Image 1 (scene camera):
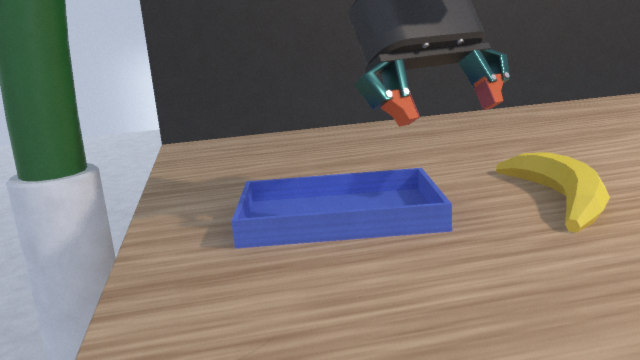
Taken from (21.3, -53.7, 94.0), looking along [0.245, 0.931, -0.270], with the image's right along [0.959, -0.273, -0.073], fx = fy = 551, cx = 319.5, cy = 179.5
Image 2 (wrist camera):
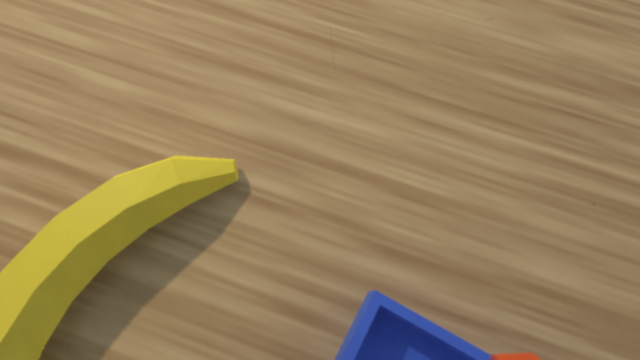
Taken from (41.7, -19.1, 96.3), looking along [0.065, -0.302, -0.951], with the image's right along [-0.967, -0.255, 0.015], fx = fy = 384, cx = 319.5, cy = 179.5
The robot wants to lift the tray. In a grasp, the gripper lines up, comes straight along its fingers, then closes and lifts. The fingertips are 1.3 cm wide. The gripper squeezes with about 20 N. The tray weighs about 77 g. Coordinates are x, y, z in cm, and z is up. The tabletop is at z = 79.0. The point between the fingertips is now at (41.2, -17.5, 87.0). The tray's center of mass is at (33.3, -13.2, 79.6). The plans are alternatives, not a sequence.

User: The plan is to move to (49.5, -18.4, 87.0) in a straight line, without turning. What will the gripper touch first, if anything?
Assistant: Nothing

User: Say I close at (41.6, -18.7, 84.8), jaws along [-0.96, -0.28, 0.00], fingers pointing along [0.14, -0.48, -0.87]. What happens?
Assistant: The fingers miss it, and close on air.

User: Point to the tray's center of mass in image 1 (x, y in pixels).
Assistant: (338, 209)
